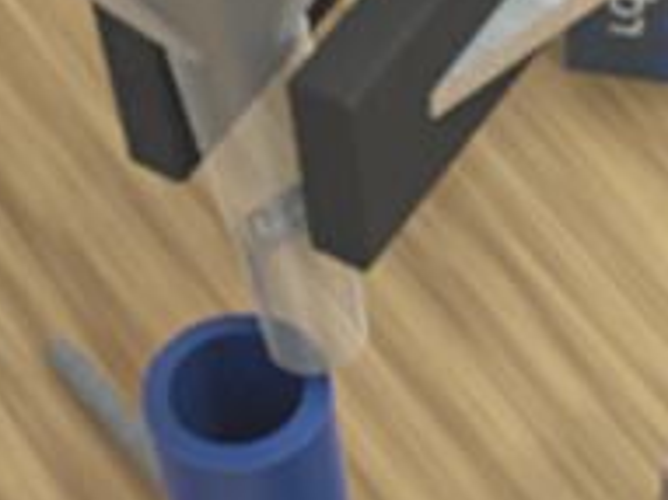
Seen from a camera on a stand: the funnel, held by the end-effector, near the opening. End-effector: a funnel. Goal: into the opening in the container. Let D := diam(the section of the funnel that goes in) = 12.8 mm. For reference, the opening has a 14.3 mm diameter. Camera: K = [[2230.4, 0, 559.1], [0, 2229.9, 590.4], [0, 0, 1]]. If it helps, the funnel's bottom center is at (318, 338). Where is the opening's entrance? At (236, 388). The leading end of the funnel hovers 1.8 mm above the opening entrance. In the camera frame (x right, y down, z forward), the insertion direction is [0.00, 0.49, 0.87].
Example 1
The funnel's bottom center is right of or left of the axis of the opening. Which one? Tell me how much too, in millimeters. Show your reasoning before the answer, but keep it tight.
Bottom at (318, 338), opening at (236, 388)
Gap along the axis ≈ 1.8 mm
Pushed straight in, it lands at (320, 348)
Its miss has a component of 89.3 px right
Scale that way ≈ 9.63 px/mm
Offset = 89.3 / 9.63 = 9.3 mm
=> 9.3 mm right
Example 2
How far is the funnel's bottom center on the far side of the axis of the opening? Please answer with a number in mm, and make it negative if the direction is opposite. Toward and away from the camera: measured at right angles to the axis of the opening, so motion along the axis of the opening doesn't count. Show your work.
Bottom at (318, 338), opening at (236, 388)
Gap along the axis ≈ 1.8 mm
Pushed straight in, it lands at (320, 348)
Its miss has a component of 25.2 px farther from the camera
Scale that way ≈ 7.87 px/mm
Offset = 25.2 / 7.87 = 3.2 mm
=> 3.2
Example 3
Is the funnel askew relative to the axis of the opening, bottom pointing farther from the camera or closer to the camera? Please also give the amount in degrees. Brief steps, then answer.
If it were straight, the funnel would be seen about 36° from end-on
It's seen about 45° from end-on
Its upper end leans 45 - 36 = 9° farther from the camera, so its bottom points closer to the camera
=> 9° closer
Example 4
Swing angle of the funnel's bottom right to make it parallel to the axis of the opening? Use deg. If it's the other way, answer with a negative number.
-4
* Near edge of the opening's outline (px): (246, 444)
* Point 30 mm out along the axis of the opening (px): (196, 204)
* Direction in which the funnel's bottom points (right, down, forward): [0.10, 0.60, 0.79]
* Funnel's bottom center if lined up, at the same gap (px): (234, 378)
